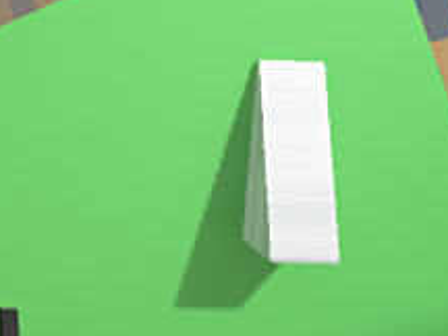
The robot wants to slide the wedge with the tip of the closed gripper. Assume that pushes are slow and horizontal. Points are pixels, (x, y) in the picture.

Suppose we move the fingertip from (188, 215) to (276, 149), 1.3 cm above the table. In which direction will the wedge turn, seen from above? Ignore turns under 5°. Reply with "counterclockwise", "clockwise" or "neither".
clockwise
